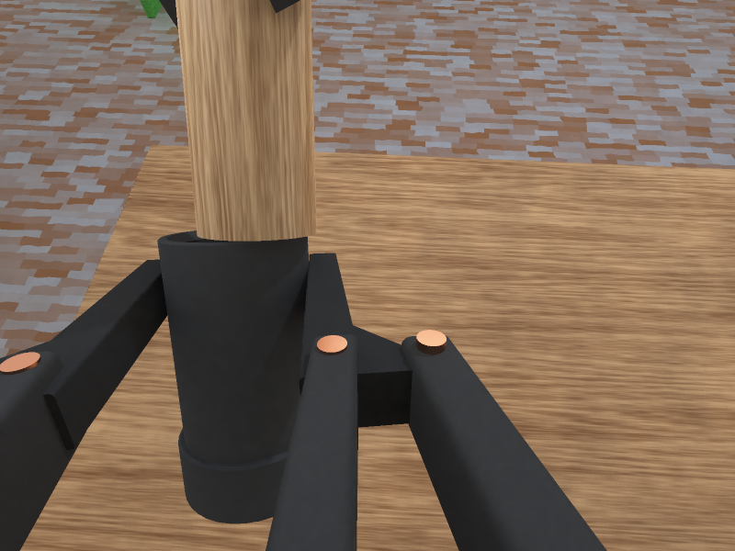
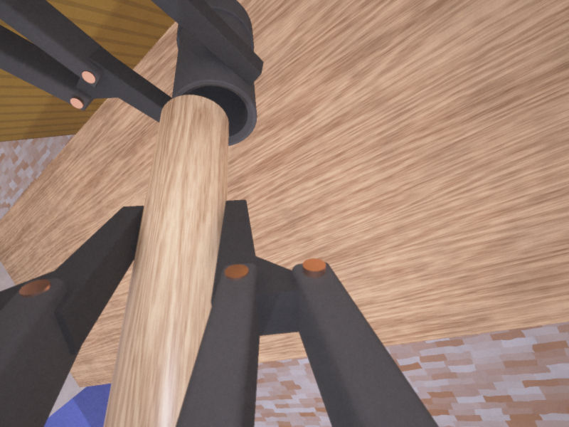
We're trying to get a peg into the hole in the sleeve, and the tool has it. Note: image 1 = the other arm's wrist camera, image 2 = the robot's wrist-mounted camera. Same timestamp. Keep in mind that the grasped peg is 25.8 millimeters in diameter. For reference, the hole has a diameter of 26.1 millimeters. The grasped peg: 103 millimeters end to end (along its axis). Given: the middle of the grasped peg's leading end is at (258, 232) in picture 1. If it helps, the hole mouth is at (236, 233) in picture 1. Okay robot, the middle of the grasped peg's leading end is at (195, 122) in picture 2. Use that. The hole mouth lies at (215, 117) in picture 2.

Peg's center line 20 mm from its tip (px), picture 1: (253, 139)
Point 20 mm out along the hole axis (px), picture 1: (227, 144)
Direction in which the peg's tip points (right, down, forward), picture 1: [-0.01, 0.97, 0.23]
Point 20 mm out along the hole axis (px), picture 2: (214, 155)
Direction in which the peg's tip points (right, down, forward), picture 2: [-0.08, -0.85, 0.52]
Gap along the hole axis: 1 mm
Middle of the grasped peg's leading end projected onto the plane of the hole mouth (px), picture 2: (195, 121)
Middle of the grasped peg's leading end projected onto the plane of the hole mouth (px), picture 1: (259, 235)
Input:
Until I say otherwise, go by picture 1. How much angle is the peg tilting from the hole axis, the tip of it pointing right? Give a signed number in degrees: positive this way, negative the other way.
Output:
-1
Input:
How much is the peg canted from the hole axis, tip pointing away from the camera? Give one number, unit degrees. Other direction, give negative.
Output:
1
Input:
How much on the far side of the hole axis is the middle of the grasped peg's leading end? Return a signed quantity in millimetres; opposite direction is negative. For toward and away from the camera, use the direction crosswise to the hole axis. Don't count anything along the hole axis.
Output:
-6
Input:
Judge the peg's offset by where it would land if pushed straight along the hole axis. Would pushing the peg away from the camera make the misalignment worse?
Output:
No
